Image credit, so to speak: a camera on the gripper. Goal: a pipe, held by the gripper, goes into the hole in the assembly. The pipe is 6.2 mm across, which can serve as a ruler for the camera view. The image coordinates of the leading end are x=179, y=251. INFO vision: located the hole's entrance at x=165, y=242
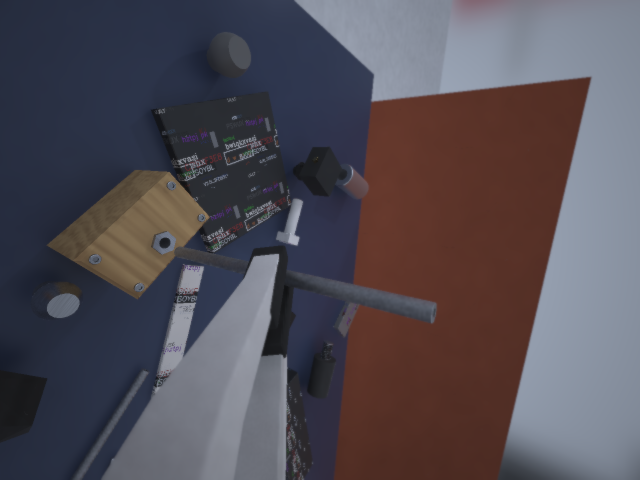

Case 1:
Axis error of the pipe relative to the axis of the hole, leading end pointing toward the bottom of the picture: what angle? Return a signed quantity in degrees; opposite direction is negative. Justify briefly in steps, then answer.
Leading end at x=179, y=251
50 mm back along its center line: x=238, y=266
If it were straight, that would be at x=239, y=272
The difference has a component of 5.6 px toward the top of the picture
At about 2.2 px/mm, that's 5.6 / 2.2 = 2.5 mm
Its tail end leans asin(2.5 / 50) = 3° that way, so its leading end points toward the bottom of the picture
Answer: 3
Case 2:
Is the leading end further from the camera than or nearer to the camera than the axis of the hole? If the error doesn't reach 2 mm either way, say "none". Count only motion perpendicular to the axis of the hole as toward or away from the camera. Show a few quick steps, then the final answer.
Leading end at x=179, y=251, hole at x=165, y=242
Gap along the axis ≈ 12.1 mm
Pushed straight in, it lands at x=168, y=248
Its miss has a component of 5.0 px further from the camera
Scale that way ≈ 1.67 px/mm
Offset = 5.0 / 1.67 = 3.0 mm
Answer: Further
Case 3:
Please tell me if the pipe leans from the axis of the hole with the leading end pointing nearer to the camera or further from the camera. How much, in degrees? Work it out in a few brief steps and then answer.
If it were straight, the pipe would be seen about 32° from end-on
It's seen about 31° from end-on
Its tail end leans 32 - 31 = 1° nearer to the camera, so its leading end points further from the camera
Answer: Further, 1°
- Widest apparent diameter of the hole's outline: 12 px
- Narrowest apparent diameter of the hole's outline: 11 px
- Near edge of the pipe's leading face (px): x=174, y=250
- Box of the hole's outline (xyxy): [159, 237, 170, 248]
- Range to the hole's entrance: 18.4 cm
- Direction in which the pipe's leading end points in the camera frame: [-0.83, -0.11, 0.55]
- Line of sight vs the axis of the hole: 29°
